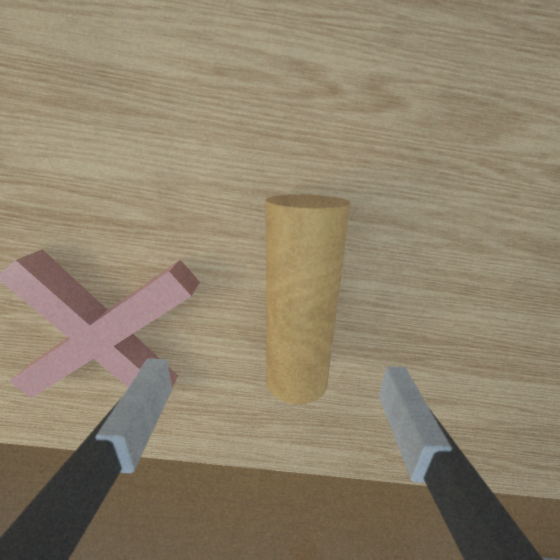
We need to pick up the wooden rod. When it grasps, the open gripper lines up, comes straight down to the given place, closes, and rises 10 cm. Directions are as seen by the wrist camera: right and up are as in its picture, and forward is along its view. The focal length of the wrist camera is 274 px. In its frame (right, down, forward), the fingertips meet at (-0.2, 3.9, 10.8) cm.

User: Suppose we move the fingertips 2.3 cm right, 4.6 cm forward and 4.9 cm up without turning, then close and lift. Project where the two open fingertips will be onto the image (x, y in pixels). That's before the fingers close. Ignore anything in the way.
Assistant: (244, 259) and (392, 264)

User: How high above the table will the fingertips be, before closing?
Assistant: 1.0 cm

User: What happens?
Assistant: It's held firmly, and lifts cleanly.

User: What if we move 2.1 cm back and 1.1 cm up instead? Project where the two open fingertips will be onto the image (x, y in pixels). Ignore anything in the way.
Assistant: (143, 364) and (406, 373)

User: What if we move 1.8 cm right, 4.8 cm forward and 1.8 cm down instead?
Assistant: (235, 377) and (381, 381)

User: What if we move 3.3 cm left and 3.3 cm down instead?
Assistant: (85, 458) and (296, 464)

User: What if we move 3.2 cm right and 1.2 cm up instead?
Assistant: (252, 345) and (463, 352)

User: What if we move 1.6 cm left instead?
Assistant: (128, 374) and (340, 381)

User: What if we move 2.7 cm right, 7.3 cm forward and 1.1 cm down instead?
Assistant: (255, 353) and (381, 357)
